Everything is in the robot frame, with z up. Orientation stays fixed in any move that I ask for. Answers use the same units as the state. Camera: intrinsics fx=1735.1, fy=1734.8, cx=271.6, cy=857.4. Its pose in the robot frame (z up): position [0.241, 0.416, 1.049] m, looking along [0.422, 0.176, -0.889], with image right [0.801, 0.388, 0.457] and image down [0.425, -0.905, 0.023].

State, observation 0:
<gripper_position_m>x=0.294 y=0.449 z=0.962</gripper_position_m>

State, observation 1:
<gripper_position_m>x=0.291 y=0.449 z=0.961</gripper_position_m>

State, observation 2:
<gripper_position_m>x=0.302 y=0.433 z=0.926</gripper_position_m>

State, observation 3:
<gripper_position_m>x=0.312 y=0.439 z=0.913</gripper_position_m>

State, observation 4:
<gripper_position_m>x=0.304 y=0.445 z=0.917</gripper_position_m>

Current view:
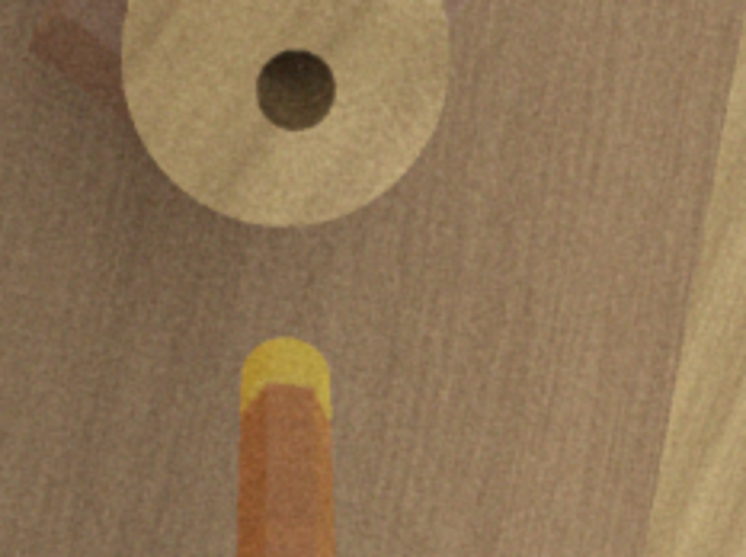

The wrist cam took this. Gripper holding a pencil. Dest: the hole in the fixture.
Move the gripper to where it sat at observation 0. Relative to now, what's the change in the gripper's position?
x=-0.010 y=0.004 z=0.045
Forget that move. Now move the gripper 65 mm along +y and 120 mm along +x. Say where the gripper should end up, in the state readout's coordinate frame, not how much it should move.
x=0.424 y=0.510 z=0.917
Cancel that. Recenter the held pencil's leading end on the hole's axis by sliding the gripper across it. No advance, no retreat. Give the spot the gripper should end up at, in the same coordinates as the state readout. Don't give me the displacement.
x=0.303 y=0.448 z=0.920
